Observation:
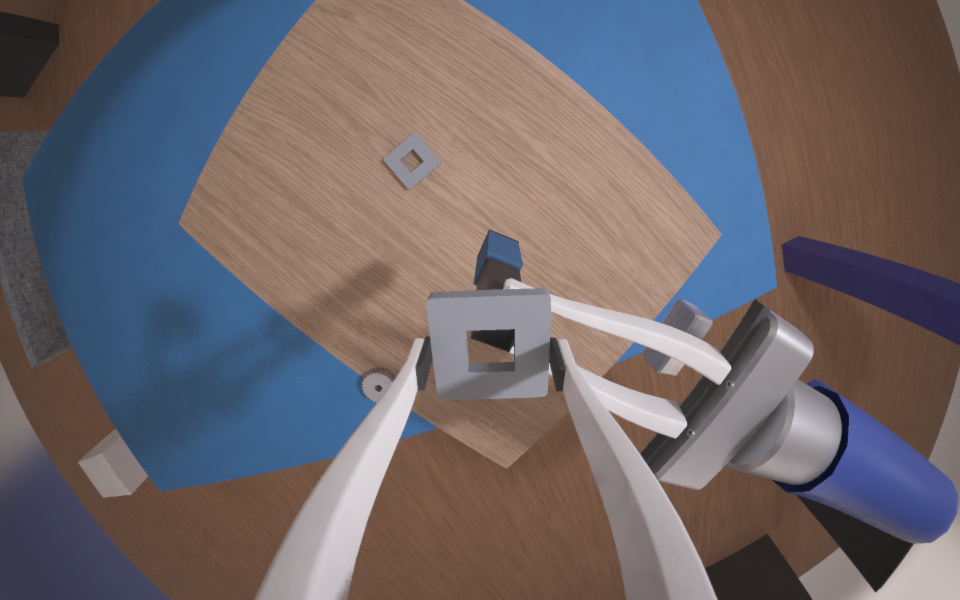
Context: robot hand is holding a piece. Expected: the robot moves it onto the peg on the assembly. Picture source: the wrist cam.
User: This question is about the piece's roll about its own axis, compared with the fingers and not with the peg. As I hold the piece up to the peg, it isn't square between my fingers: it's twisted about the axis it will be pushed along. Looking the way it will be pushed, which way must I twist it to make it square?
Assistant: Clockwise
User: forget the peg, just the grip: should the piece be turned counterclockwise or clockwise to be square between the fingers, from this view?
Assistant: clockwise
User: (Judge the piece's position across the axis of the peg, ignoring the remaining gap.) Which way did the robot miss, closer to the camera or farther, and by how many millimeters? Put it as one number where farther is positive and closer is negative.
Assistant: +1.2 mm
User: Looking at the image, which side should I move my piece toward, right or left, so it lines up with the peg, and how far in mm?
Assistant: Right, 3.0 mm
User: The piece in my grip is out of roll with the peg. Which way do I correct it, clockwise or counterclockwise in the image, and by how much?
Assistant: Clockwise, by 25°.
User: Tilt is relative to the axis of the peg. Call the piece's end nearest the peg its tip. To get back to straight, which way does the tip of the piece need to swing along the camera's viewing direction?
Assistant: Toward the camera
